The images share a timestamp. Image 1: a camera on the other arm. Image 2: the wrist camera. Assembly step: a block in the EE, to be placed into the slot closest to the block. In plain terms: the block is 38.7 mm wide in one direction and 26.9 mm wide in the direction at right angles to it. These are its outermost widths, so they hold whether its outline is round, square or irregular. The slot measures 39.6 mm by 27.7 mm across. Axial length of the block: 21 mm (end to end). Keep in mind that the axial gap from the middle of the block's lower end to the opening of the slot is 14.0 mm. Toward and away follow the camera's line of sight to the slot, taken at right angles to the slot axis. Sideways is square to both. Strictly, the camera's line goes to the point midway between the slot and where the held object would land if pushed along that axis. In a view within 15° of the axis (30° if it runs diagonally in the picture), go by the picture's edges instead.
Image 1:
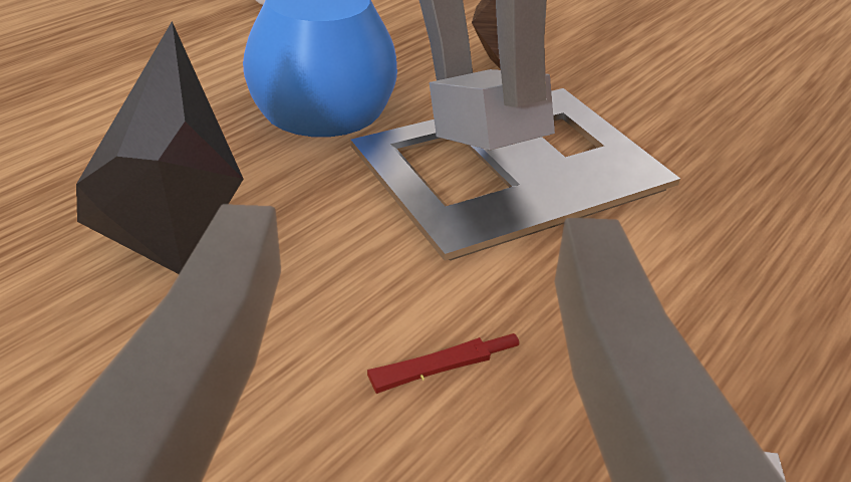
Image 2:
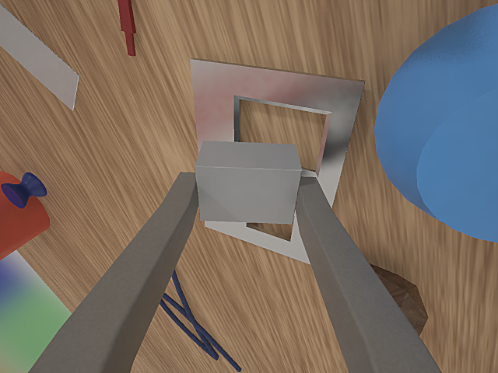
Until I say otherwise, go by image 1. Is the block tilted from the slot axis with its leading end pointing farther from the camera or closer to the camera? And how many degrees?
19.9 degrees closer
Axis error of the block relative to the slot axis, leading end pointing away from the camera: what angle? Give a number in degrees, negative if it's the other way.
-19.9
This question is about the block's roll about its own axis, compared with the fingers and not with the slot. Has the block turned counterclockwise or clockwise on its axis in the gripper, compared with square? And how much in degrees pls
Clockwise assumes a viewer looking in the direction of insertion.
0.0 degrees
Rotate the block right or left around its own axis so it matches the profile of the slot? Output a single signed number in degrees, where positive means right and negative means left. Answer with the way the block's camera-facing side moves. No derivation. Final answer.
0.4
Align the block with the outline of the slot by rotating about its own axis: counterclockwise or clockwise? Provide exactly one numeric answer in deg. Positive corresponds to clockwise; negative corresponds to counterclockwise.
-0.4
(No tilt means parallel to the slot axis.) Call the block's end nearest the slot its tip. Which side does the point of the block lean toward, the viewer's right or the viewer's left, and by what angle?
The viewer's right, 12.9°
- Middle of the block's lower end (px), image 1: x=493, y=135
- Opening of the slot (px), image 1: x=453, y=163
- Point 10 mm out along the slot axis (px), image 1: x=455, y=141
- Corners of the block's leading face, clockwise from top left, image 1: x=436, y=137, x=496, y=122, x=554, y=133, x=489, y=150
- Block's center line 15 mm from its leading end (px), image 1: x=488, y=94
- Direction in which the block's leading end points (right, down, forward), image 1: [0.14, 0.93, 0.33]
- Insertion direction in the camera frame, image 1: [-0.05, 0.76, 0.65]
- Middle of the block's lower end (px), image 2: x=248, y=169
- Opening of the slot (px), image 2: x=276, y=137
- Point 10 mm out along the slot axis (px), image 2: x=268, y=146
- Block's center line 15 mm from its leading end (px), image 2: x=247, y=188
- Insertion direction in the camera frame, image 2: [0.42, -0.52, 0.75]
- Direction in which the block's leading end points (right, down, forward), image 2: [0.02, -0.58, 0.81]
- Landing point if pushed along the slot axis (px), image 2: x=260, y=155
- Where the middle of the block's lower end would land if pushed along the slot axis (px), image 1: x=489, y=167
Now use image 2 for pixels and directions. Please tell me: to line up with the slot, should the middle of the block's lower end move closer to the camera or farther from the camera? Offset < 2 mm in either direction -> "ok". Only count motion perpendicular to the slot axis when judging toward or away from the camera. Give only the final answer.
Closer
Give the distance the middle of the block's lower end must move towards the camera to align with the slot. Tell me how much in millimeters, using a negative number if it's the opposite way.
14
